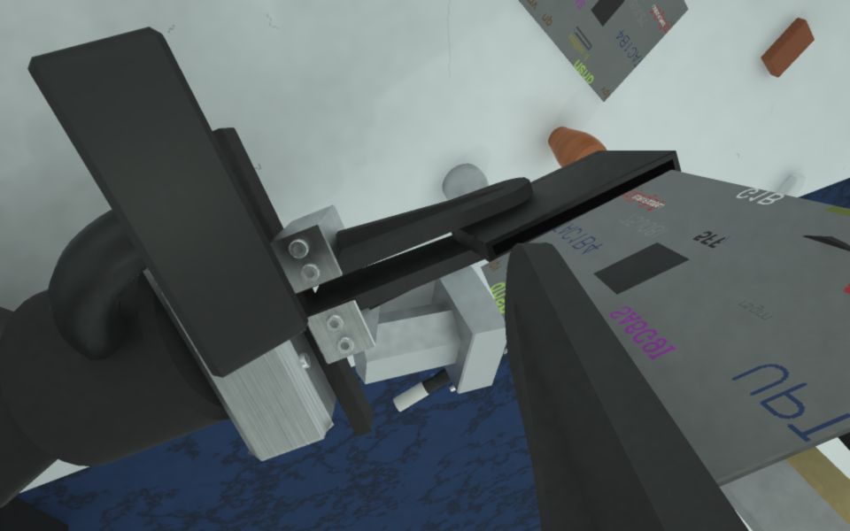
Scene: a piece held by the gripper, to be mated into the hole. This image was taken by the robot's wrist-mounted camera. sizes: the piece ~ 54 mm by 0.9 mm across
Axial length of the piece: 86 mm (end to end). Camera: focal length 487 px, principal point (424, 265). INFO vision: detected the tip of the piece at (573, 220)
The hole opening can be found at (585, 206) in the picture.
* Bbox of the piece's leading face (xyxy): [484, 172, 667, 267]
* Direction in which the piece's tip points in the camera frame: [-0.03, -0.30, 0.95]
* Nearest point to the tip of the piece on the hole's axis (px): (595, 208)

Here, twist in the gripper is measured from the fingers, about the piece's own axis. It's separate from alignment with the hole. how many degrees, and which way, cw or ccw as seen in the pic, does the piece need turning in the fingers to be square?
27° cw

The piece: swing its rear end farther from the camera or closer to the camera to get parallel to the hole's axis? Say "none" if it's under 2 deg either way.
Farther

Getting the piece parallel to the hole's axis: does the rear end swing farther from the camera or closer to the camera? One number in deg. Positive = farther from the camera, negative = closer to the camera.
+9

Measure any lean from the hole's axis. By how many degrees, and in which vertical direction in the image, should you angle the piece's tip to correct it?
6° down
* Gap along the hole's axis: 5.2 mm

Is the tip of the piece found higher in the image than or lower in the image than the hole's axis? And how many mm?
Lower, 4.3 mm

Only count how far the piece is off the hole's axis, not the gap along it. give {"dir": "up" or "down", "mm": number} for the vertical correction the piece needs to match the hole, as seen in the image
{"dir": "up", "mm": 4.3}
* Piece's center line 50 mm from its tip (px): (672, 286)

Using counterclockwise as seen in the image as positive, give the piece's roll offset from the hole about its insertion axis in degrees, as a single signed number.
5

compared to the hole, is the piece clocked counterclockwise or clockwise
counterclockwise
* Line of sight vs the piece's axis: 22 deg
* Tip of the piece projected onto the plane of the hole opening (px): (564, 218)

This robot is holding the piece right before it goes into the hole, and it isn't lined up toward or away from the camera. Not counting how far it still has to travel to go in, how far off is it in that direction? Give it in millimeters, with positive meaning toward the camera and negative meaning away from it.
+5.1 mm
